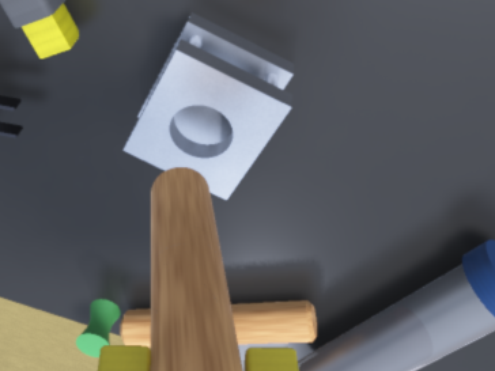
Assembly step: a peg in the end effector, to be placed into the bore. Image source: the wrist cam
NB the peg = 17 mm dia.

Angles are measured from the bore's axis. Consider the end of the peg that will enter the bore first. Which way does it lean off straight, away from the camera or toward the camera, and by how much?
Away from the camera, 15.2°

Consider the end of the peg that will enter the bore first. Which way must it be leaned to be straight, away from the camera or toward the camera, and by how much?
Toward the camera, 15.2°

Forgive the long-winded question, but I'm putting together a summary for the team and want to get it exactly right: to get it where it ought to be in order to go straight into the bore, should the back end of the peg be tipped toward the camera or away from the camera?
Away

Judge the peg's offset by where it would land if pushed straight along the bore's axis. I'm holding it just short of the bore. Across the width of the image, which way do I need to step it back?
To the right.

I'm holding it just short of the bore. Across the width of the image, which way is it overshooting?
To the left.

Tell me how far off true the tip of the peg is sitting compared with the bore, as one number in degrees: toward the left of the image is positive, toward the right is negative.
9.8°

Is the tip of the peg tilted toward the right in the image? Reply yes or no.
no

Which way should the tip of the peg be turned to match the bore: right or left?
Right
